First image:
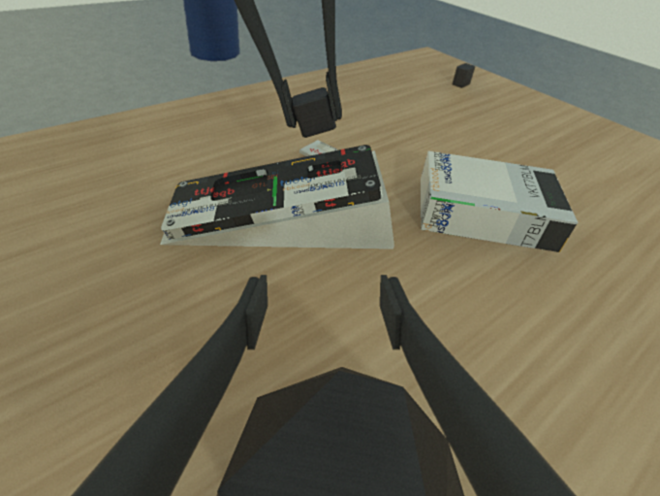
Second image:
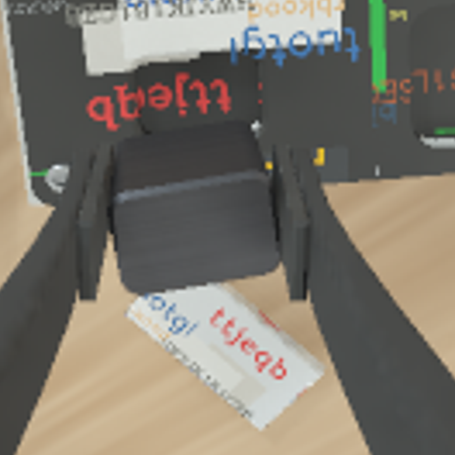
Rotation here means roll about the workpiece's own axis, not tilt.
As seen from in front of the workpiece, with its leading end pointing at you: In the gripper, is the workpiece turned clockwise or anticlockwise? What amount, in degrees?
Clockwise, 9°
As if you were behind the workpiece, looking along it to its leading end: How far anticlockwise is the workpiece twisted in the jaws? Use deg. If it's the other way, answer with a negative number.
+9
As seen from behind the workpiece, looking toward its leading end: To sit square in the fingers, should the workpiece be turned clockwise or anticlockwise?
Clockwise
